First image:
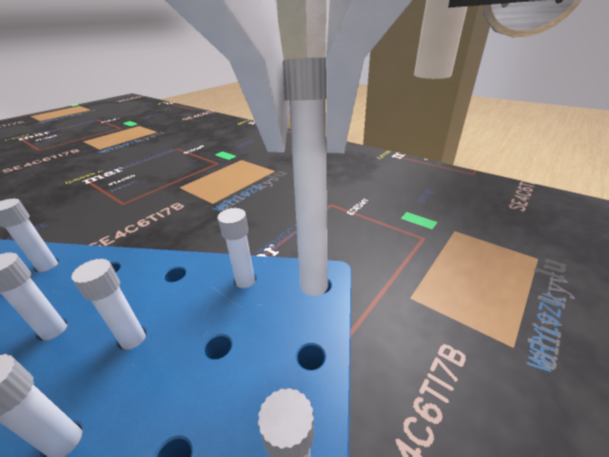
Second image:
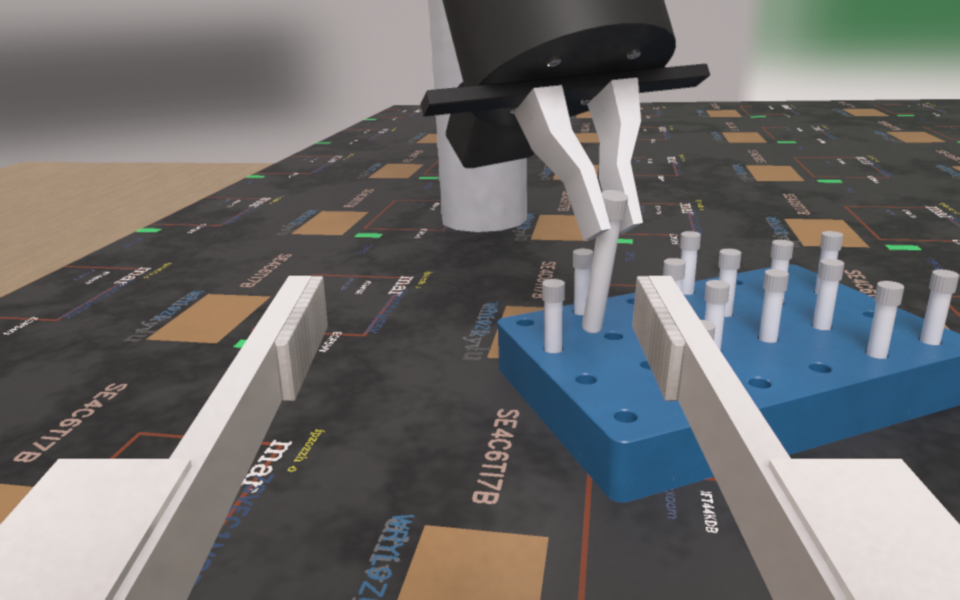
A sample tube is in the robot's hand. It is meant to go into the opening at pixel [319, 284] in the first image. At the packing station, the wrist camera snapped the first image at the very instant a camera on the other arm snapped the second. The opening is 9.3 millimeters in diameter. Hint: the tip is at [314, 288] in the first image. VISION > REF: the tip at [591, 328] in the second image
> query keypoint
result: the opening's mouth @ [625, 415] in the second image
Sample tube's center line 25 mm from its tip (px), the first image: [311, 211]
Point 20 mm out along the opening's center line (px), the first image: [319, 248]
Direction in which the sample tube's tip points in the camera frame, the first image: [0.04, 0.91, 0.42]
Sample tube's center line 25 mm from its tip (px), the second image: [600, 277]
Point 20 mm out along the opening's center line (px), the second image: [627, 372]
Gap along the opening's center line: 27.5 mm
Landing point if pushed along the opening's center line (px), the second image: [590, 384]
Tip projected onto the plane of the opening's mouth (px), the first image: [315, 342]
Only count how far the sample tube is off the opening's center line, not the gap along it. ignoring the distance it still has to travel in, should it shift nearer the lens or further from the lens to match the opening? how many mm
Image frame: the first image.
further from the lens, 27.8 mm
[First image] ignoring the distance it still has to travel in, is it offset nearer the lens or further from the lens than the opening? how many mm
nearer the lens, 27.8 mm
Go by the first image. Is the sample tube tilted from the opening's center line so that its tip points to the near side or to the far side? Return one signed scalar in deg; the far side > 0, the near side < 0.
-11
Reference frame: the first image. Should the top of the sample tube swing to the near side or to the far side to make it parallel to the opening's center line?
Near side
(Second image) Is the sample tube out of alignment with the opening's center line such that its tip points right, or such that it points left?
Left
